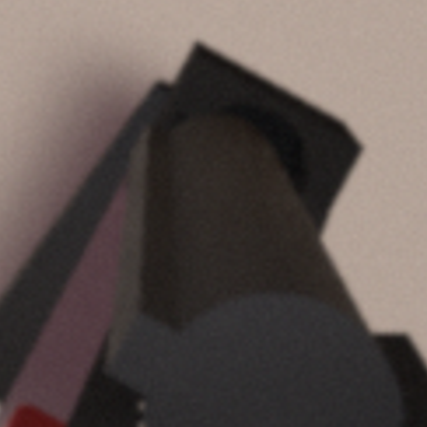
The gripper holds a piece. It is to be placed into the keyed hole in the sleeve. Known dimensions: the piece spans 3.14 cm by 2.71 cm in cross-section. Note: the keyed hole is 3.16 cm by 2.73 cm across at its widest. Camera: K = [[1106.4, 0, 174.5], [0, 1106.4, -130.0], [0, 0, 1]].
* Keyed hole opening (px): [244, 168]
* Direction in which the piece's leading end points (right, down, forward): [-0.01, 0.06, 1.00]

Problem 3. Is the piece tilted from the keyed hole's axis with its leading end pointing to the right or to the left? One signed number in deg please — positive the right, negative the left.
-1
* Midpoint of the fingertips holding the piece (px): [257, 348]
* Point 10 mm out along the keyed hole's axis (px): [247, 179]
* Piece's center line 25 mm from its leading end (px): [221, 208]
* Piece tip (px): [215, 178]
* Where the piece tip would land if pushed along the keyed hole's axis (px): [213, 168]

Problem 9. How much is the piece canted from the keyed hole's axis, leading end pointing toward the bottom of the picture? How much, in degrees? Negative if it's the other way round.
1
